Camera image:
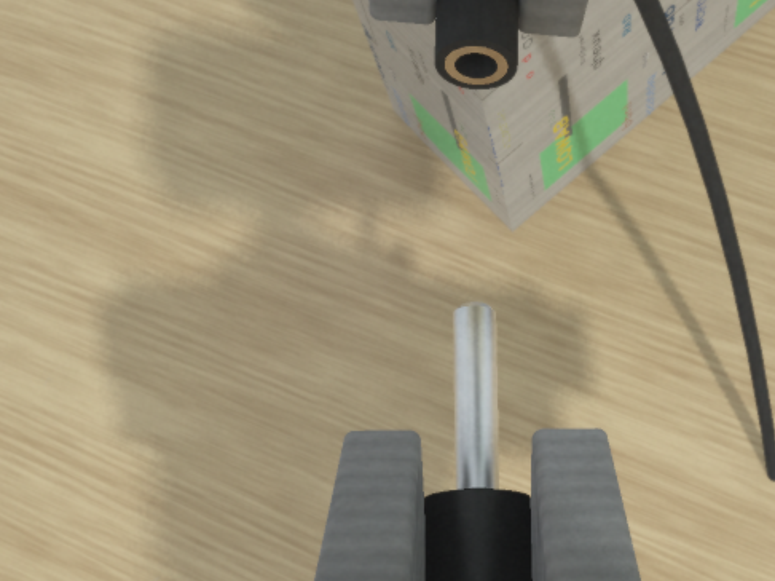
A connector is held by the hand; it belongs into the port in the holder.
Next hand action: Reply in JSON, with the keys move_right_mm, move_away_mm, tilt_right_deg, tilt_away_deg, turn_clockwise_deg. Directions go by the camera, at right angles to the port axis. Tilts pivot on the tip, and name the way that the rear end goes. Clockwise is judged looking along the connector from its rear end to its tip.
{"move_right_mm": -0.3, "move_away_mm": 2.1, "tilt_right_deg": -2, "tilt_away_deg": 0, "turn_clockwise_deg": 0}
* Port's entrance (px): (476, 65)
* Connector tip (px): (474, 307)
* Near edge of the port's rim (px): (476, 52)
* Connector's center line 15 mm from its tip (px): (477, 465)
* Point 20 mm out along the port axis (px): (471, 260)
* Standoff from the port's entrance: 25.5 mm
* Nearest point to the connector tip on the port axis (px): (470, 315)
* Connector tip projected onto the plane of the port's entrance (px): (480, 52)
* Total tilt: 2°
